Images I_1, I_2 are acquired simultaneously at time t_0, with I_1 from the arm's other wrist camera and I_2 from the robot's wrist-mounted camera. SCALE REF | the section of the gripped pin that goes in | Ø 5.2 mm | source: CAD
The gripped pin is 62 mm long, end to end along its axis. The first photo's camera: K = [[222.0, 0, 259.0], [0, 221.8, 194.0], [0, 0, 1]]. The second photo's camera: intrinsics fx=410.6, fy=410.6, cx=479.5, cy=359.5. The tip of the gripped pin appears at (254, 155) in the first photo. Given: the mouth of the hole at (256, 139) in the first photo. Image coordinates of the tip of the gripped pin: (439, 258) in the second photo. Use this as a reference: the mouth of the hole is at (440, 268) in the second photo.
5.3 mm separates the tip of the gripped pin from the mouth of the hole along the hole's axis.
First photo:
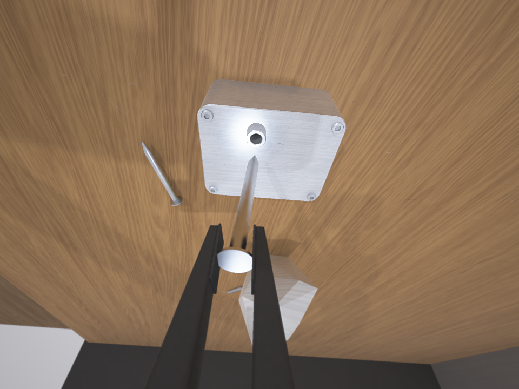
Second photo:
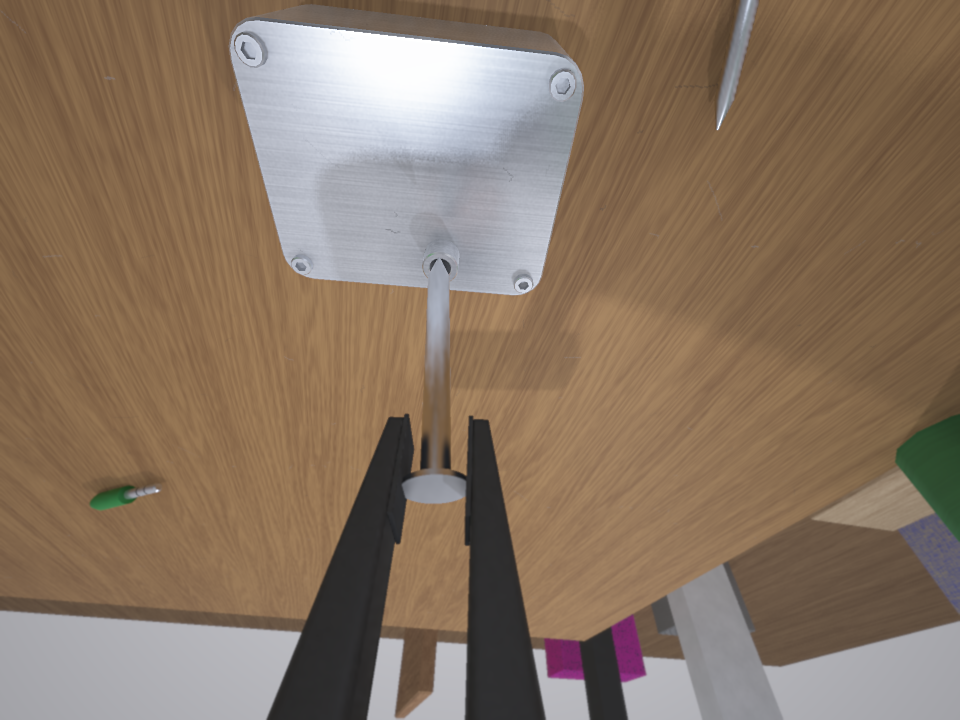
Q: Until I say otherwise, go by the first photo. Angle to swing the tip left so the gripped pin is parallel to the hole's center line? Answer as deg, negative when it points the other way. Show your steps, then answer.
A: Tip at (254, 155)
50 mm back along its center line: (240, 230)
If it were straight, that would be at (251, 239)
The difference has a component of 10.3 px left
At about 2.92 px/mm, that's 10.3 / 2.92 = 3.5 mm
Its rear end leans asin(3.5 / 50) = 4° that way, so its tip points right
So: 4
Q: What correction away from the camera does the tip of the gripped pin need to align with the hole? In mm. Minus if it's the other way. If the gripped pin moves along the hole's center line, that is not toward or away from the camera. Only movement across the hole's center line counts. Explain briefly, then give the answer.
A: The first photo: tip at (254, 155), hole at (256, 139)
The second photo: tip at (439, 258), hole at (440, 268)
Let g be the gap along the axis, d the offset away from the first photo's camera, and s the offset to the right in the first photo
s ≈ -0.3 mm
In the first photo it looks 8.2 mm out along the axis: 0.52 g + 0.86 d = 8.2
In the second photo it looks -2.5 mm out along the axis: 0.53 g - 0.84 d + 0.12 s = -2.5
Solving: g = 5.3 mm, d = 6.3 mm
So: -6.3
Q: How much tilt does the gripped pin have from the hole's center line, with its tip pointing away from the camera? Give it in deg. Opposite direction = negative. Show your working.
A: If it were straight, the gripped pin would be seen about 35° from end-on
It's seen about 30° from end-on
Its rear end leans 35 - 30 = 5° towards the camera, so its tip points away from the camera
So: 5
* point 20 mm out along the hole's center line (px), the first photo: (255, 163)
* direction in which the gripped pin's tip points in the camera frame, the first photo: [0.08, -0.64, 0.77]
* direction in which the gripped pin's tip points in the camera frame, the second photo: [-0.05, -0.76, 0.65]
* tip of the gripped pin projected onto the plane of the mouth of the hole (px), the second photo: (440, 248)
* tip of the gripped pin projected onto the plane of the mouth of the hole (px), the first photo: (255, 149)
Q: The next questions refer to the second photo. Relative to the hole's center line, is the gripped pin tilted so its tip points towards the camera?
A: yes
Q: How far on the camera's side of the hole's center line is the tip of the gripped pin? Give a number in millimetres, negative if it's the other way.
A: 6.3
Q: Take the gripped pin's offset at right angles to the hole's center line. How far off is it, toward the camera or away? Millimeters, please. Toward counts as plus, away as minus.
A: +6.3 mm
